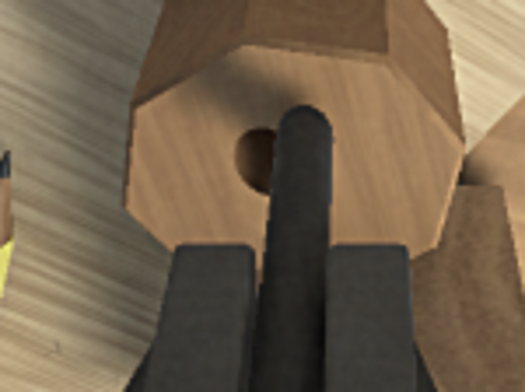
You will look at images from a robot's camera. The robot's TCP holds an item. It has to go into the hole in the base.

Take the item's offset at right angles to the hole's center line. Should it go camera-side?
No.
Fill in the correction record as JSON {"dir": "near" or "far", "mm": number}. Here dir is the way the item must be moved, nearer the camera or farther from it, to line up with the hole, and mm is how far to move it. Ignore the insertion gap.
{"dir": "far", "mm": 6}
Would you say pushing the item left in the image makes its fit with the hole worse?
No
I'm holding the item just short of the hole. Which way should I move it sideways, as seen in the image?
Left.
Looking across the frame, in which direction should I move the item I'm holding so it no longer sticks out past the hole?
To the left.
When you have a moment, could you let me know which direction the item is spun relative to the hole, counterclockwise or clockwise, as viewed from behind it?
Clockwise
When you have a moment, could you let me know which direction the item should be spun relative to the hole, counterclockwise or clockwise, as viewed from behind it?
Counterclockwise
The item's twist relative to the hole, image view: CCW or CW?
CW
